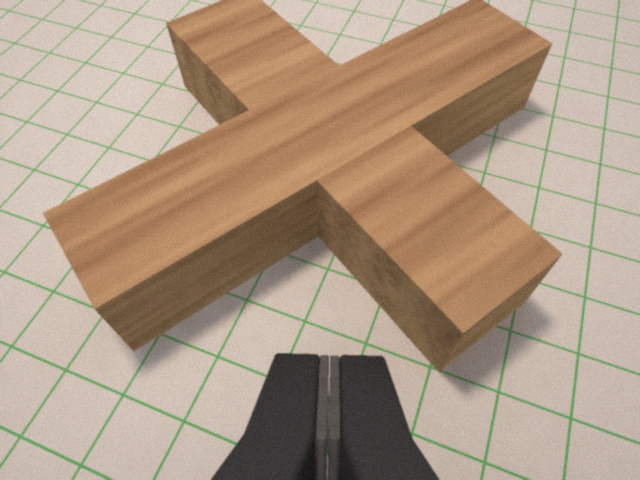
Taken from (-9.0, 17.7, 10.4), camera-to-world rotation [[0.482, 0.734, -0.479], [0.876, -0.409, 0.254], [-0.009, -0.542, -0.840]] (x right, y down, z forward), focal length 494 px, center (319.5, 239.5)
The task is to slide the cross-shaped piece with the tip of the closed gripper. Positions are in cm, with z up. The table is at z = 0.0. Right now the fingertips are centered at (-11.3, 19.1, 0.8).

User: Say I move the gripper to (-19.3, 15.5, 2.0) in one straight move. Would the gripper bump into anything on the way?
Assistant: Yes.
